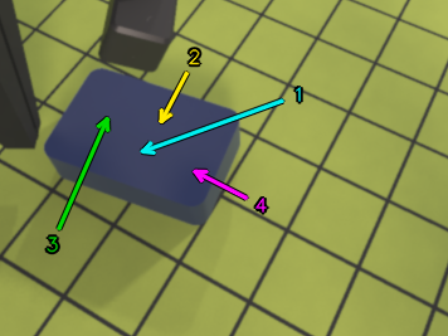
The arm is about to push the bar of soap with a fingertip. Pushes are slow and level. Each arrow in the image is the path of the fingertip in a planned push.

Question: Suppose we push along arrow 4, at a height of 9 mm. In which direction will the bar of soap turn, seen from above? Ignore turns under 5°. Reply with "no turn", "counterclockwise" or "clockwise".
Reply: no turn
